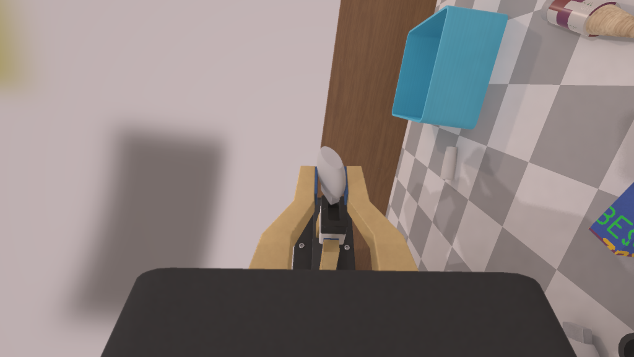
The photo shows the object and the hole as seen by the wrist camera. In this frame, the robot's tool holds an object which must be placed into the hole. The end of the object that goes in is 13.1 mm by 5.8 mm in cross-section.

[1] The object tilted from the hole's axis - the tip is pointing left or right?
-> right

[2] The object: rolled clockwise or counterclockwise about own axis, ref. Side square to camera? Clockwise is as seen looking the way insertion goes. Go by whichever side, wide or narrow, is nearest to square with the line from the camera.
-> counterclockwise

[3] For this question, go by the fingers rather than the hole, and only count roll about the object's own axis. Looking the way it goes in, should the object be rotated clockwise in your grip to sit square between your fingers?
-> Yes

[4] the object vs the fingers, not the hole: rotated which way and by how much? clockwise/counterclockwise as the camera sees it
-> counterclockwise, 27°

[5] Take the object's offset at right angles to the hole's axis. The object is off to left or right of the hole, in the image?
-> Left

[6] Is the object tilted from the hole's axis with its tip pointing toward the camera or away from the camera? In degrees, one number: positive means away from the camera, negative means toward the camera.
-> -1

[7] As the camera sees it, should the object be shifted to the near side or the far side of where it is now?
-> the near side

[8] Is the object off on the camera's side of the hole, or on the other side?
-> the other side

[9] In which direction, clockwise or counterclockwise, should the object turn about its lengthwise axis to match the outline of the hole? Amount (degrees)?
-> clockwise, 27°

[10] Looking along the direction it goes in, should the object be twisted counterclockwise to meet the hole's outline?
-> No.

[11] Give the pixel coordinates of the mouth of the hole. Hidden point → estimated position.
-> [334, 210]

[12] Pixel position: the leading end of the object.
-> [330, 195]

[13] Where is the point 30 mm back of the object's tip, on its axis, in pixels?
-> [331, 158]

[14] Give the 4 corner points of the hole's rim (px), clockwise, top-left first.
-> [327, 200], [339, 200], [340, 220], [328, 220]

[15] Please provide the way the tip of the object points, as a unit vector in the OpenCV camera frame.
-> [0.02, 0.66, 0.75]

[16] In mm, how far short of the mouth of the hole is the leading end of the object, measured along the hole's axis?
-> 12 mm

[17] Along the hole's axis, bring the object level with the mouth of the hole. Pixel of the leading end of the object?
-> [328, 207]

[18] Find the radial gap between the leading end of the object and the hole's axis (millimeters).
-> 4 mm
